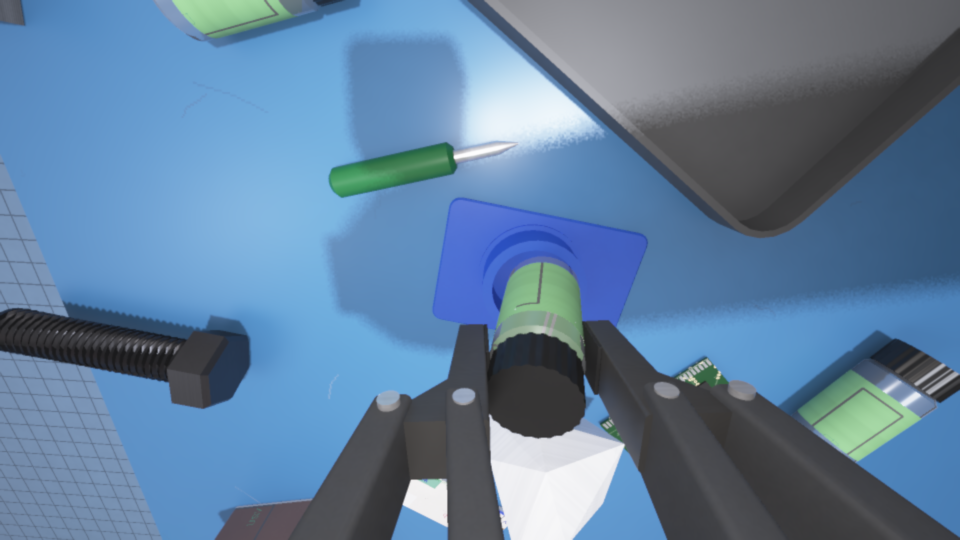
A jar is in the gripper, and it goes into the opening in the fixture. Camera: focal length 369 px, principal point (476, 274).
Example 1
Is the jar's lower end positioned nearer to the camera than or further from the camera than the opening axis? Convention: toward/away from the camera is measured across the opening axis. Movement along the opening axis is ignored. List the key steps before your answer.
Leading end at (543, 285), opening at (534, 290)
Gap along the axis ≈ 4.9 mm
Pushed straight in, it lands at (541, 280)
Its miss has a component of 8.0 px nearer to the camera
Scale that way ≈ 2.36 px/mm
Offset = 8.0 / 2.36 = 3.4 mm
=> nearer
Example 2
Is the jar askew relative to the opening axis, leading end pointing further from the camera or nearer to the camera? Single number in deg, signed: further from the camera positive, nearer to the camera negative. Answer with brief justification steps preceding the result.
Leading end at (543, 285)
50 mm back along its center line: (534, 383)
If it were straight, that would be at (568, 366)
The difference has a component of 12.0 px further from the camera
At about 3.29 px/mm, that's 12.0 / 3.29 = 3.6 mm
Its rear end leans asin(3.6 / 50) = 4° that way, so its leading end points nearer to the camera
=> -4
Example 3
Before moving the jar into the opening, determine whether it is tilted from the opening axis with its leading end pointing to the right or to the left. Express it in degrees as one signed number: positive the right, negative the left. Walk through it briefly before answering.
Leading end at (543, 285)
50 mm back along its center line: (534, 383)
If it were straight, that would be at (568, 366)
The difference has a component of 37.8 px to the left
At about 4.0 px/mm, that's 37.8 / 4.0 = 9.4 mm
Its rear end leans asin(9.4 / 50) = 11° that way, so its leading end points to the right
=> 11
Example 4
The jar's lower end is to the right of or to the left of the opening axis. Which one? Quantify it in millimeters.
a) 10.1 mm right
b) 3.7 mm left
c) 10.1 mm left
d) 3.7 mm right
d
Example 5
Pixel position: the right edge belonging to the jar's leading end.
(573, 280)
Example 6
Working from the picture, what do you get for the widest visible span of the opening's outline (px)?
85 px
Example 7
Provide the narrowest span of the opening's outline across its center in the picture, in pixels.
76 px
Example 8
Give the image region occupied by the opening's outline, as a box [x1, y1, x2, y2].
[492, 250, 576, 327]
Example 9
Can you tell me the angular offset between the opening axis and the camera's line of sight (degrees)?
25°
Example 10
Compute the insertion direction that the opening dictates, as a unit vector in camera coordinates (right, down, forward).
[0.04, -0.37, 0.93]
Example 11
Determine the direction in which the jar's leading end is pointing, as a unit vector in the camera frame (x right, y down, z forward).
[0.20, -0.48, 0.86]
